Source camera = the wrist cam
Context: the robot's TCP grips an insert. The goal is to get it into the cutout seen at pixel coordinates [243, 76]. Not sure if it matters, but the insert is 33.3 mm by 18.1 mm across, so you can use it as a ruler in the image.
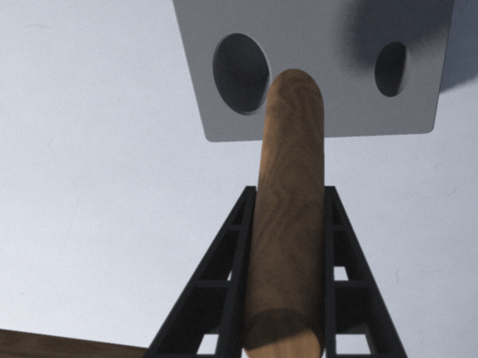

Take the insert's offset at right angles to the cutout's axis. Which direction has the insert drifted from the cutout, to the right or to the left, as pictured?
It has drifted to the right.
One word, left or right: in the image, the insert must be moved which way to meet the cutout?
left
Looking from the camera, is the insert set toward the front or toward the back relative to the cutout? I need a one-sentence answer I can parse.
It is set toward the front.
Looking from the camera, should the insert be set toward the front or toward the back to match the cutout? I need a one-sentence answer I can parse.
It should be set toward the back.
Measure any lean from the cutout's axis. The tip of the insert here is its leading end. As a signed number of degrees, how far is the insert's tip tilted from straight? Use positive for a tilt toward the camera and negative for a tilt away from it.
+2°
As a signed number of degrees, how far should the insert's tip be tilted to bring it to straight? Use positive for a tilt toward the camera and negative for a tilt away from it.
-2°
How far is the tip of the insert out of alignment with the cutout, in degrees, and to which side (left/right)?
2 degrees, right
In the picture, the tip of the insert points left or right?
right
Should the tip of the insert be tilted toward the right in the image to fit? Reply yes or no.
no
